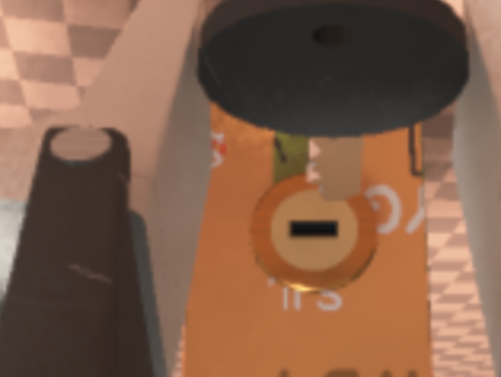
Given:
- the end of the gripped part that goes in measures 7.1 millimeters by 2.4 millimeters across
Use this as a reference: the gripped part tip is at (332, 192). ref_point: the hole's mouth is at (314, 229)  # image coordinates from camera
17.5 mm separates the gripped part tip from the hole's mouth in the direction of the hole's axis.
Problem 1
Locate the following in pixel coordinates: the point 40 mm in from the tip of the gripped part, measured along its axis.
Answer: (333, 37)
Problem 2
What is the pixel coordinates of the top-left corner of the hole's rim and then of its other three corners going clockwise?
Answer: (289, 220), (338, 220), (338, 238), (289, 237)
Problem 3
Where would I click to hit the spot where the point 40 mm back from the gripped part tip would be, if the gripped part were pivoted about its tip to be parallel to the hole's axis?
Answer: (333, 37)
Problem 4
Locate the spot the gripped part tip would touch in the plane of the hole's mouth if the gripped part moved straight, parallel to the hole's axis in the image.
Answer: (332, 236)
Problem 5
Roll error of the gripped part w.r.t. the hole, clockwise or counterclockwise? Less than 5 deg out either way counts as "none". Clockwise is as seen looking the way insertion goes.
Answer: none
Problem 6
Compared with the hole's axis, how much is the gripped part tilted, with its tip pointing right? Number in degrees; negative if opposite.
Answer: 0
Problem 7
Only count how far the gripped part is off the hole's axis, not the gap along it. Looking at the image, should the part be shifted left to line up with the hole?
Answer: Yes
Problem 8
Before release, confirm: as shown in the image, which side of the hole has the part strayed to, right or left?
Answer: Right
